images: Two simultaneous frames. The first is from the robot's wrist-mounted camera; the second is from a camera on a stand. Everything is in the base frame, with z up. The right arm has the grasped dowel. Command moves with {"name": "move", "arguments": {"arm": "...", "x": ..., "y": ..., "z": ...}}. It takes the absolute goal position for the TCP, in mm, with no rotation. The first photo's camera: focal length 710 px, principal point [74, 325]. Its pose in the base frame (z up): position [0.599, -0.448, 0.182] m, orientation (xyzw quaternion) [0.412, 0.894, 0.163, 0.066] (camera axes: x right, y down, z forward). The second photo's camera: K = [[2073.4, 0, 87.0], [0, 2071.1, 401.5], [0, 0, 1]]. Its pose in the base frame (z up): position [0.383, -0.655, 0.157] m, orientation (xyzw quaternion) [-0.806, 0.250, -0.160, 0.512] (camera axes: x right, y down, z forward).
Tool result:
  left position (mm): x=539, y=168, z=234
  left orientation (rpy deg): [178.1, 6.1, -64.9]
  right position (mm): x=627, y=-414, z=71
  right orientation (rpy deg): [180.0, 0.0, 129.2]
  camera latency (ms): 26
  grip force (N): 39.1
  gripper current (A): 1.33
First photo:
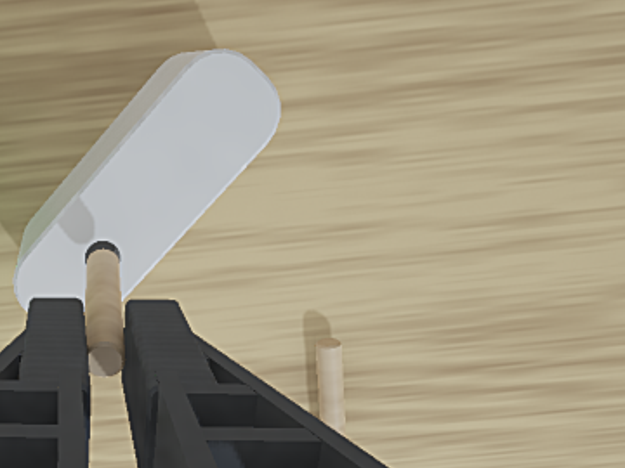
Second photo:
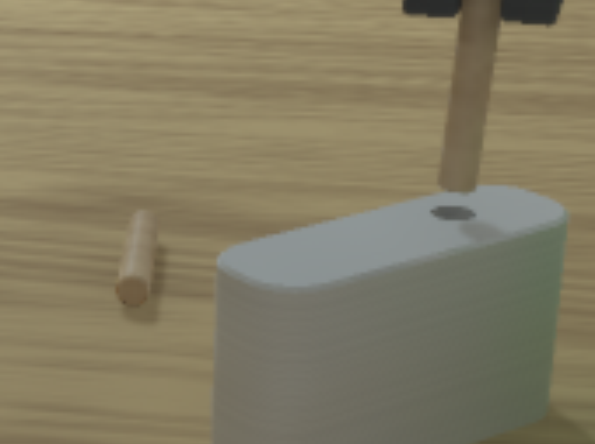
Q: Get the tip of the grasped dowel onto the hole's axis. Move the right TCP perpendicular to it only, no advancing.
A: {"name": "move", "arguments": {"arm": "right", "x": 627, "y": -414, "z": 71}}

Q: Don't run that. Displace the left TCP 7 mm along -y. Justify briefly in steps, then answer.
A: Now at x=539, y=168, z=234
Move by x=0, y=-7, z=0
x: 539 + 0 = 539
y: 168 - 7 = 161
z: 234 + 0 = 234
So: {"name": "move", "arguments": {"arm": "left", "x": 539, "y": 161, "z": 234}}
